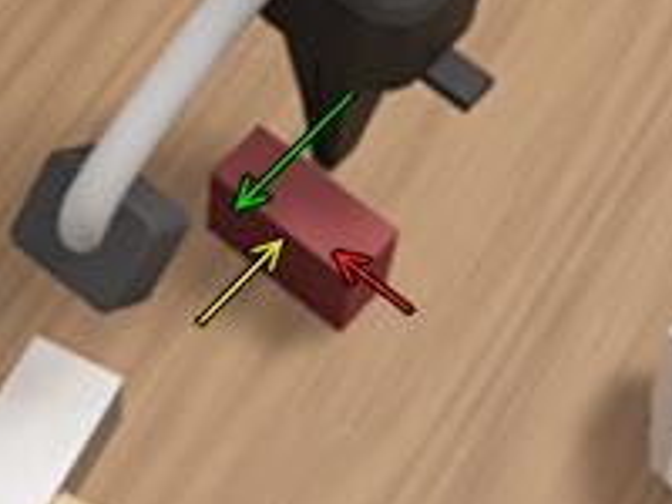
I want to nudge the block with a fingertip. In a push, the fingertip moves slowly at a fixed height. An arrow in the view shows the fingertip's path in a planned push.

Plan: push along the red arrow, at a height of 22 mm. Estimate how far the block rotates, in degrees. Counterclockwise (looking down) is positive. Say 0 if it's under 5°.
0
